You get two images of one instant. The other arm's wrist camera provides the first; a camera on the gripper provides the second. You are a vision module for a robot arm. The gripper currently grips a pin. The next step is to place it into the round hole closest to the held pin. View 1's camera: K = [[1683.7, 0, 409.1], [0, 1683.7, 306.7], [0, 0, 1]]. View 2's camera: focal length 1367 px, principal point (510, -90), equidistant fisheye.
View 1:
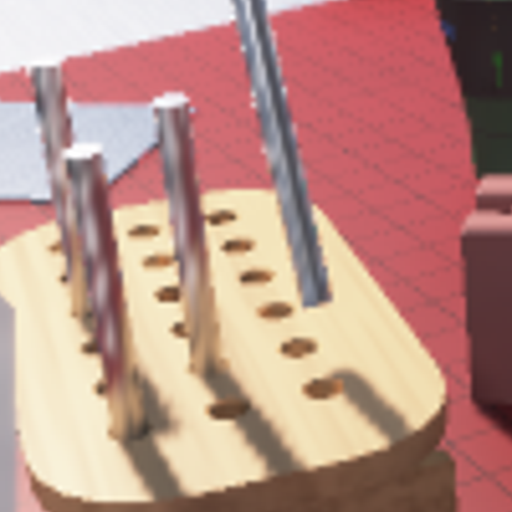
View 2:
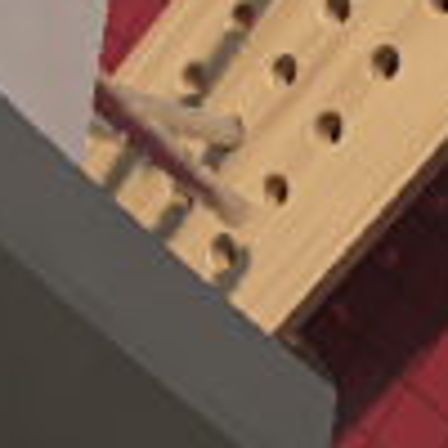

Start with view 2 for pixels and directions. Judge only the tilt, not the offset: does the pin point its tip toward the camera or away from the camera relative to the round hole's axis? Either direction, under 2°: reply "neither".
away

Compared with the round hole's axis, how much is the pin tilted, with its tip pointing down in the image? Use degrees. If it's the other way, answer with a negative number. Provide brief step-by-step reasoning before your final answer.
Tip at (235, 213)
30 mm back along its center line: (130, 120)
If it were straight, that would be at (85, 179)
The difference has a component of 67.7 px up in the image
At about 7.96 px/mm, that's 67.7 / 7.96 = 8.5 mm
Its tail end leans asin(8.5 / 30) = 16° that way, so its tip points down in the image
=> 16

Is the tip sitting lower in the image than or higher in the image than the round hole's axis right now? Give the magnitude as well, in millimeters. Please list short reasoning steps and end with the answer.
Tip at (235, 213), round hole at (272, 192)
Gap along the axis ≈ 7.6 mm
Pushed straight in, it lands at (268, 220)
Its miss has a component of 28.4 px down in the image
Scale that way ≈ 6.78 px/mm
Offset = 28.4 / 6.78 = 4.2 mm
=> lower, 4.2 mm

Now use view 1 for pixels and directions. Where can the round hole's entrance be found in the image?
(298, 347)

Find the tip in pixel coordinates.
(317, 304)

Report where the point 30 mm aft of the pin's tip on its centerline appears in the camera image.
(267, 84)

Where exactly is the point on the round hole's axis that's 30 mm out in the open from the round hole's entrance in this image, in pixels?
(275, 143)

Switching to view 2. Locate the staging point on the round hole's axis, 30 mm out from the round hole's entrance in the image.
(132, 157)

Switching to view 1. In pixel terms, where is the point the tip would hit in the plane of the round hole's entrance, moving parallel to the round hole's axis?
(323, 353)

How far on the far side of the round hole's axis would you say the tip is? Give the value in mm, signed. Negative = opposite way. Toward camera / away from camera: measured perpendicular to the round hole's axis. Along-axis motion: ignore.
-2.7

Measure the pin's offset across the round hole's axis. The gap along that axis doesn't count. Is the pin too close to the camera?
Yes.
